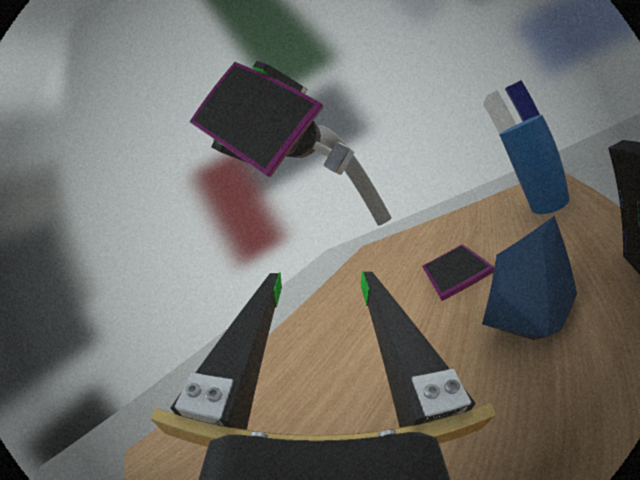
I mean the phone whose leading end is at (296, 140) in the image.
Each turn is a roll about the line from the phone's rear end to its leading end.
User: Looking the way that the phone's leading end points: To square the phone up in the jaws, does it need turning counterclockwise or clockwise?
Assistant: Clockwise
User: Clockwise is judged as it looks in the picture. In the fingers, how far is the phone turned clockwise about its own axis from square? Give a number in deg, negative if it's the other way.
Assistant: +10
